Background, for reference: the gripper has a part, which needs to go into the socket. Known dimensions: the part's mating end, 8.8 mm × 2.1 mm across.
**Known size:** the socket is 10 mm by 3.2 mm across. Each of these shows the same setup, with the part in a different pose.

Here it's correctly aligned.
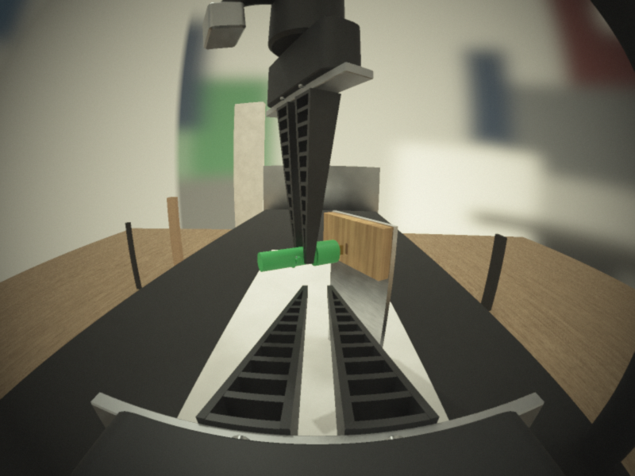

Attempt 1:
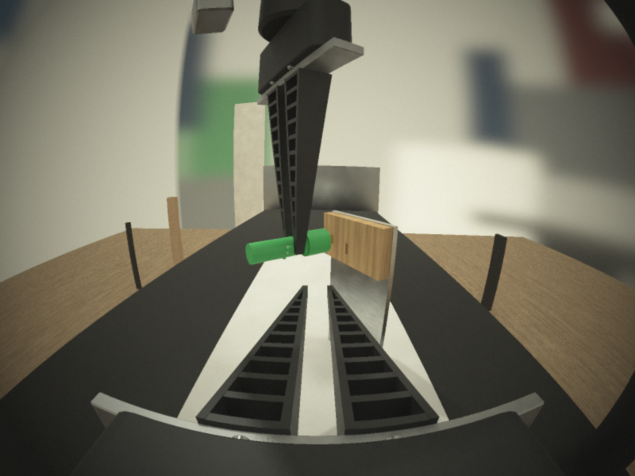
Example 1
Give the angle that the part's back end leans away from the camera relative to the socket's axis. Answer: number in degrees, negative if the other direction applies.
-7.0
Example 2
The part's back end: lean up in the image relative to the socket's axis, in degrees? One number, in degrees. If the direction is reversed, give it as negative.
-2.7
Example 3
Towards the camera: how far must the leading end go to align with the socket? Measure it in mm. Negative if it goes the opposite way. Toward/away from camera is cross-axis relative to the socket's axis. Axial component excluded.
-3
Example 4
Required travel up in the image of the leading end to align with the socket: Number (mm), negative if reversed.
-10
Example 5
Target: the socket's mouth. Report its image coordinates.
(346, 249)
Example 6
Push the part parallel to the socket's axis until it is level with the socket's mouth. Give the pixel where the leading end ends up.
(346, 237)

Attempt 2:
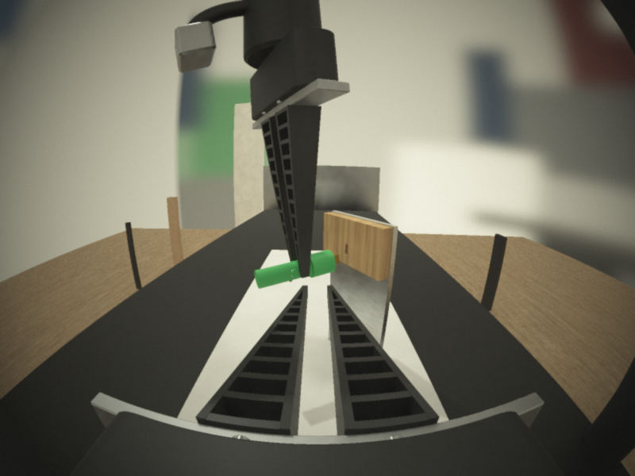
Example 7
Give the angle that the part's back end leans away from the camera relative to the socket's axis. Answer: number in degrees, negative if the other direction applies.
2.9
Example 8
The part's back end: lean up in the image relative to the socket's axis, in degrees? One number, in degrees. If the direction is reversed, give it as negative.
-4.4
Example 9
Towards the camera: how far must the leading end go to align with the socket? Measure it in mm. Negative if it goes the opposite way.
4
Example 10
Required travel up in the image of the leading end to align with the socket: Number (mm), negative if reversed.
7
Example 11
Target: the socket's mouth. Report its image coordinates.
(346, 249)
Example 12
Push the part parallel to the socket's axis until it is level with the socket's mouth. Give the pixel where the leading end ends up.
(345, 257)

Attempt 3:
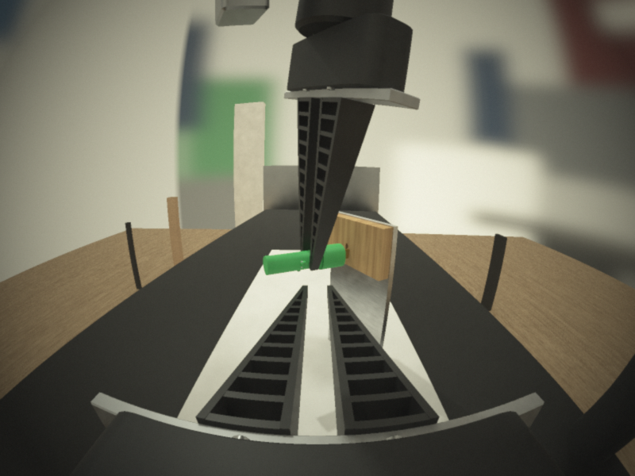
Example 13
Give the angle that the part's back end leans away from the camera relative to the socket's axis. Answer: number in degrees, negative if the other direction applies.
2.0
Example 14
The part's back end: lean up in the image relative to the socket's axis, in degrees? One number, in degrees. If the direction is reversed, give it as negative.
0.7
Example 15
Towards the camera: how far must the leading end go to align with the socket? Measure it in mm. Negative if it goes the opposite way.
-3
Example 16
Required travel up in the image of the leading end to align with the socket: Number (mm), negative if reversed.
4
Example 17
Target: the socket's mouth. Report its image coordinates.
(346, 249)
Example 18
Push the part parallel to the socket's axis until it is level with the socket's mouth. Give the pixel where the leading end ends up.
(348, 253)
